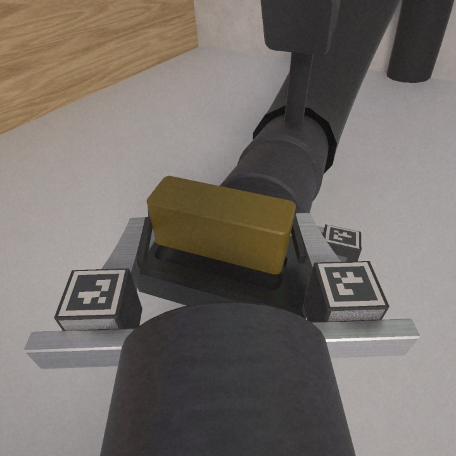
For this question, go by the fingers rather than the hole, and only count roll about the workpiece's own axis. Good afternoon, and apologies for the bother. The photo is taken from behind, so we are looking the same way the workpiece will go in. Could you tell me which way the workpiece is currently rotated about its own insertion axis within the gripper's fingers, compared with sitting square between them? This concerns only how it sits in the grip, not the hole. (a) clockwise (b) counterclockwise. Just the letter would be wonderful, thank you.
a
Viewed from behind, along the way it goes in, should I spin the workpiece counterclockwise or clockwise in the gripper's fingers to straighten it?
counterclockwise
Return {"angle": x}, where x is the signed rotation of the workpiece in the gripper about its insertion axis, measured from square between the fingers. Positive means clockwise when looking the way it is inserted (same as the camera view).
{"angle": 20}
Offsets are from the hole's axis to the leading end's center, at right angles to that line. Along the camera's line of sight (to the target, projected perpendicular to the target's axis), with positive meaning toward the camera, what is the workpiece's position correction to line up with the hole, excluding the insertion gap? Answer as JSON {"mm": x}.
{"mm": 2}
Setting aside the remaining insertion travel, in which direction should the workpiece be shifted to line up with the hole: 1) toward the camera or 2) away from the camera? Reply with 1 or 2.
1
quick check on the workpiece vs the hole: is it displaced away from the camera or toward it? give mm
away from the camera, 2 mm
